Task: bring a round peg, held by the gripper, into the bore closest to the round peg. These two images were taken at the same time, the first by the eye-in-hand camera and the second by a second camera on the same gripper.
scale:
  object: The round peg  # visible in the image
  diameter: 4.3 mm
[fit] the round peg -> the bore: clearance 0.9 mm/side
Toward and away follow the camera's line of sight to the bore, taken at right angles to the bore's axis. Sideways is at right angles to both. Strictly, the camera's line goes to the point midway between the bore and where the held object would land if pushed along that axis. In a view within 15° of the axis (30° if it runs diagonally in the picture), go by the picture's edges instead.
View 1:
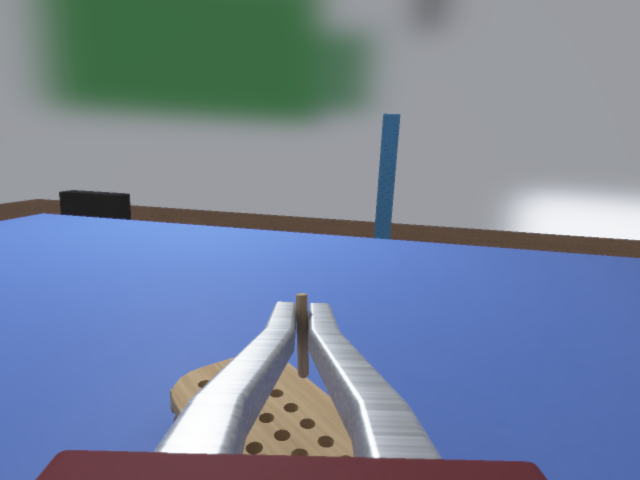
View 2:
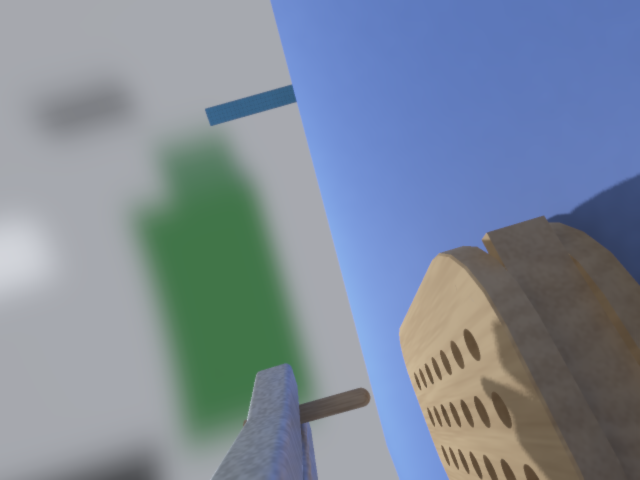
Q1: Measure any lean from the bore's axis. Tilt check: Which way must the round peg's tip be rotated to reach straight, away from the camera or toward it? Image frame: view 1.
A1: The tip must be rotated 8° away from the camera.
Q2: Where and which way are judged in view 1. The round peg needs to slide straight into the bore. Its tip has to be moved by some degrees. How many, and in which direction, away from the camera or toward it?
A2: 8 degrees, away from the camera.
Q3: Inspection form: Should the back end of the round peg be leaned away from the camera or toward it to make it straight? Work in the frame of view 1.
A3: The back end should be leaned 8° toward the camera.
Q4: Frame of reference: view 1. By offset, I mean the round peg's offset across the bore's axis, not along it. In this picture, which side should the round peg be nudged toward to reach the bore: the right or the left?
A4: It should be nudged toward the right.
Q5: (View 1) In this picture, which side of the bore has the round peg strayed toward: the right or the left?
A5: It has strayed toward the left.
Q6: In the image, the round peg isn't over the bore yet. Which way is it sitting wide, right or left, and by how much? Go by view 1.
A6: Left, 2 mm
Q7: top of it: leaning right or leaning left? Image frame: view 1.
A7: left
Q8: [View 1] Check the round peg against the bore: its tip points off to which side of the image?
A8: Right
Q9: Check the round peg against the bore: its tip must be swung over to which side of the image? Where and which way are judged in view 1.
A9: Left
